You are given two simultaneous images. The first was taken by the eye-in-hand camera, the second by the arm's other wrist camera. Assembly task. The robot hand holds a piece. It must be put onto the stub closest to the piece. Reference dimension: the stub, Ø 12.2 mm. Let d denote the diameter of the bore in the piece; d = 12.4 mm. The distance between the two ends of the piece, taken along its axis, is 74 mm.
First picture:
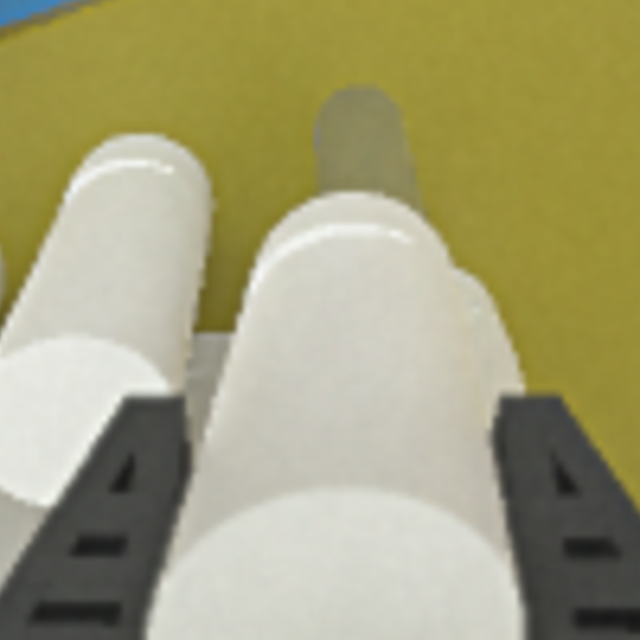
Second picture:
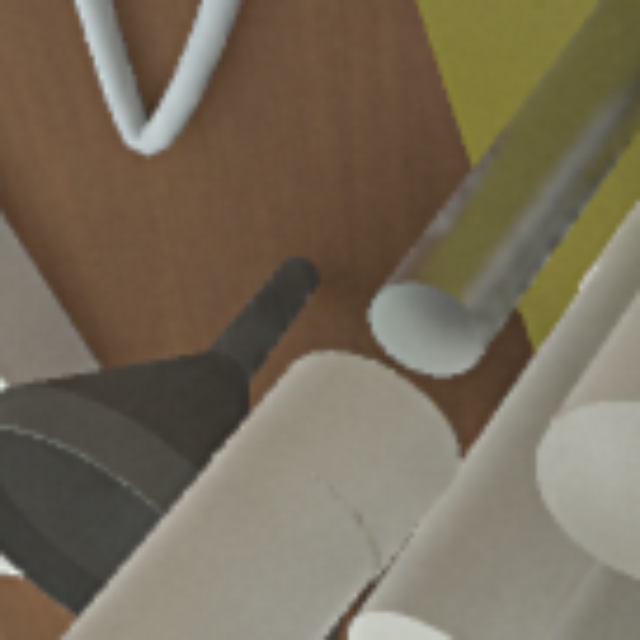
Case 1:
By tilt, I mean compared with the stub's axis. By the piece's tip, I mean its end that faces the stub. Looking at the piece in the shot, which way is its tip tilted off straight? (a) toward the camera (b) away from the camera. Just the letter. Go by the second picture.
a

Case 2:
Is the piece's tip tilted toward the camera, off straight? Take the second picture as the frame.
Yes.

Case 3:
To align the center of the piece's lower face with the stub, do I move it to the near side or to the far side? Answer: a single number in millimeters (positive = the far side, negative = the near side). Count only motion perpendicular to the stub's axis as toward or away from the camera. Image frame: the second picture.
-2

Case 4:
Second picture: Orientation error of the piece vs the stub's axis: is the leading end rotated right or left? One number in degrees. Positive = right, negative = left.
3

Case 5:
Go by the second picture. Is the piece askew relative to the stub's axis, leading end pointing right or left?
right

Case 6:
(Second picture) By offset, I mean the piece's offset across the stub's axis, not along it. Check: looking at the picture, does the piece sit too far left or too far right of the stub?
Too far right

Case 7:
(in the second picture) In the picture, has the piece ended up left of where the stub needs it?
No
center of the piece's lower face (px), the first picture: (353, 290)
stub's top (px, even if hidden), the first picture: (374, 254)
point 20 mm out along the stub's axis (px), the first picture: (383, 322)
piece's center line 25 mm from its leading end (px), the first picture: (348, 368)
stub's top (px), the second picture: (424, 330)
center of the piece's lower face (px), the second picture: (371, 423)
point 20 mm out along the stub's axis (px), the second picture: (323, 469)
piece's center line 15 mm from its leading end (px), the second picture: (284, 529)
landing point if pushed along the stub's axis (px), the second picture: (425, 349)
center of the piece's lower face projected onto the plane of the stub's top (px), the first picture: (350, 254)

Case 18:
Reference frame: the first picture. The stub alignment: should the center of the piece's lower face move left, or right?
right

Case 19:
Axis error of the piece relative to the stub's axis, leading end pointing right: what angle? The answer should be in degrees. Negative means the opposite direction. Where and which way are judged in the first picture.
2
